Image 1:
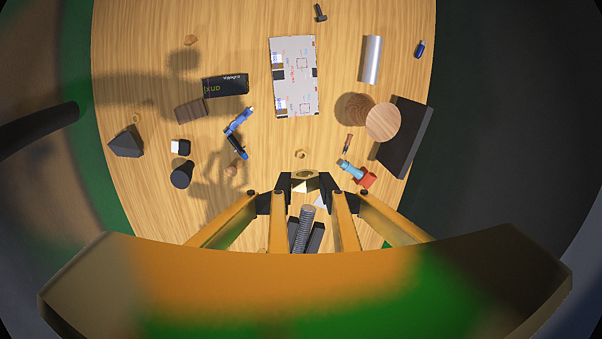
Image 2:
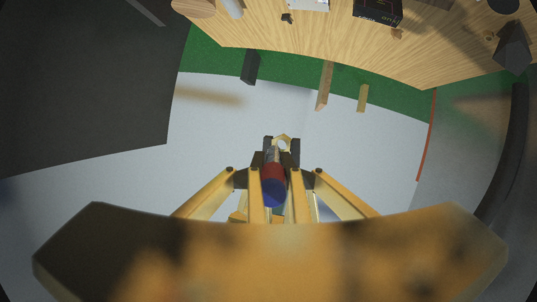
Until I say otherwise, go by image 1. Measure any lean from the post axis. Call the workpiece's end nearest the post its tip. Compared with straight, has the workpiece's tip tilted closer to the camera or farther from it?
Farther from the camera.

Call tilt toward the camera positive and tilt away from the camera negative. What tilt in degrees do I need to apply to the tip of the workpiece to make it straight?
+4°

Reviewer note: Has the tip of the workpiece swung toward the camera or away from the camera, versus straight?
The tip has swung 4° away from the camera.

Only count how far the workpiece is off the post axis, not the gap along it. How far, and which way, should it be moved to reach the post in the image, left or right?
5.8 mm right

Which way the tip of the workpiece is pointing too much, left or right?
It points too much to the right.

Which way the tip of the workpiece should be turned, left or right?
It should be turned to the left.

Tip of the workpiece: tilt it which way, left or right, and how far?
17° to the left
